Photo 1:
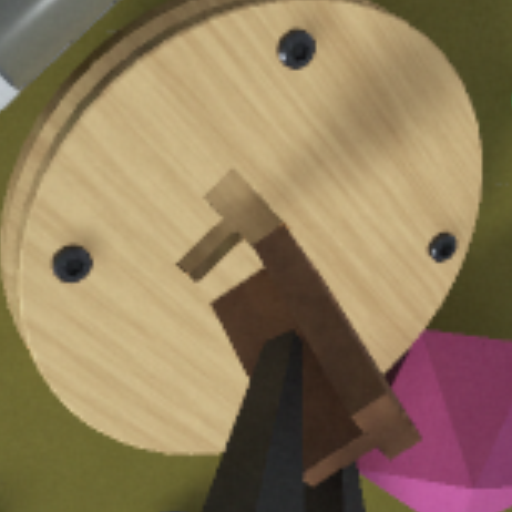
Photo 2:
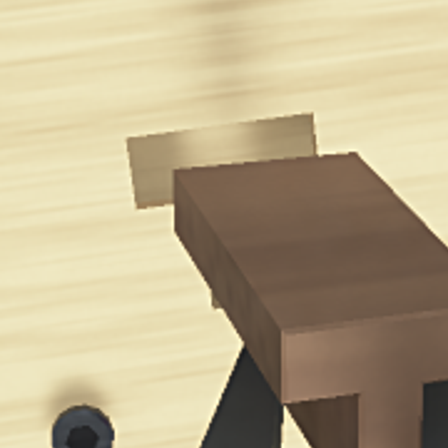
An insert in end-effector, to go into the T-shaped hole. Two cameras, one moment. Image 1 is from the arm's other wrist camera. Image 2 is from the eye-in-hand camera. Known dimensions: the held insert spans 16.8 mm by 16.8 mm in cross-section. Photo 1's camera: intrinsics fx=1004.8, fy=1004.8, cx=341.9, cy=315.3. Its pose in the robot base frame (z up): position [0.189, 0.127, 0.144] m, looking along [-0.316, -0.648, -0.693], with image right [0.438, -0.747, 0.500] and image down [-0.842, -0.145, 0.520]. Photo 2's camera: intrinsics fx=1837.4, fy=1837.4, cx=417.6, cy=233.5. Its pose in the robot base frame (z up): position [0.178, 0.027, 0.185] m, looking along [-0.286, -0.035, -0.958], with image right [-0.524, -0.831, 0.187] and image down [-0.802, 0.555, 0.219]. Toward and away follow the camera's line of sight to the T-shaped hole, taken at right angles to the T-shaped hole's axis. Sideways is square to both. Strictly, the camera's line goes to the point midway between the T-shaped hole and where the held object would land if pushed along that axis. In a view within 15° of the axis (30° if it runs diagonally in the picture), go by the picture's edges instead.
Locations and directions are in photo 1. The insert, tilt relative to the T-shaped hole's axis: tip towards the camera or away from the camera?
towards
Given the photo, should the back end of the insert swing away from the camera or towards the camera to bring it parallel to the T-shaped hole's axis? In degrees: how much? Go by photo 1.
towards, 9°
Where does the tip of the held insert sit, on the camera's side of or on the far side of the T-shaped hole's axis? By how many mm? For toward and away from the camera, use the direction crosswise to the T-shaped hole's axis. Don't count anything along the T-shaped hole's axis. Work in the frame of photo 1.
far side, 1.9 mm
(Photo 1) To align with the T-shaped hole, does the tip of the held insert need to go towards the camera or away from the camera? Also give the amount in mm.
towards, 1.9 mm
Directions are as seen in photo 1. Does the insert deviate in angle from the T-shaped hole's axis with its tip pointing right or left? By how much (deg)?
right, 9°
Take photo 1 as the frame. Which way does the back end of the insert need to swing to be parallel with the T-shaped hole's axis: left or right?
right
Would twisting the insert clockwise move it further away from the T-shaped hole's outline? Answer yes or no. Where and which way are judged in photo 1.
Yes
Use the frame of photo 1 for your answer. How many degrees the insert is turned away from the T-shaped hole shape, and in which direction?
5° clockwise
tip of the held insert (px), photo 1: (259, 280)
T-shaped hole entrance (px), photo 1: (224, 236)
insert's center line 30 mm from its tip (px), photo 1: (340, 422)
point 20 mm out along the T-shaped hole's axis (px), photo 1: (279, 297)
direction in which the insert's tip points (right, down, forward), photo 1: [-0.43, -0.70, 0.57]
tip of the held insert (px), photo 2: (265, 246)
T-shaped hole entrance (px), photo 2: (232, 216)
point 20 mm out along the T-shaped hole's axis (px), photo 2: (252, 264)
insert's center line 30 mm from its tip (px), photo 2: (369, 389)
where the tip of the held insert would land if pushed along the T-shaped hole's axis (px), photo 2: (252, 219)
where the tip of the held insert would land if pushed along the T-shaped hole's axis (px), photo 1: (228, 245)
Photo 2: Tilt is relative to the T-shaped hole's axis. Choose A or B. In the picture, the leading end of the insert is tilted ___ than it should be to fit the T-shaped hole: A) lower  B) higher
B
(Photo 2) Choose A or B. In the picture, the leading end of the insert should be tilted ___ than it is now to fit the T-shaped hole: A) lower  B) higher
A
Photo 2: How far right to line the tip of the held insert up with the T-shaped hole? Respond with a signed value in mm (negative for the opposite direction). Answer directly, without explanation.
-2.0
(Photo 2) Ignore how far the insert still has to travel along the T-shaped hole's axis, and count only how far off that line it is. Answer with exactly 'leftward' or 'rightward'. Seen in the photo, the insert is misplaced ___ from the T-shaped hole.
rightward
